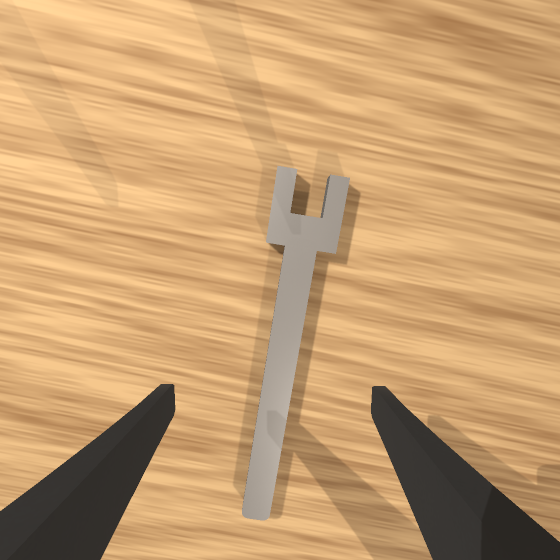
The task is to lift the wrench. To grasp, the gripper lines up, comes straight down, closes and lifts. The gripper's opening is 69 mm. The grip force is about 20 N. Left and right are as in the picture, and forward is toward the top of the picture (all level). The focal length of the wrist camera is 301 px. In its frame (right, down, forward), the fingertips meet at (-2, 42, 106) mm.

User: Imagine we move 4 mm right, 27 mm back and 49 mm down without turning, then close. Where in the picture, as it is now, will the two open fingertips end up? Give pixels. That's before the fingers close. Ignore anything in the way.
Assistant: (218, 396) and (349, 398)

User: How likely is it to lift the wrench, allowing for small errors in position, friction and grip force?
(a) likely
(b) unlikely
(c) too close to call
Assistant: a

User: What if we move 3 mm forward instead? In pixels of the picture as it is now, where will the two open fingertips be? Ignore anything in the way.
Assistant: (174, 389) and (371, 391)
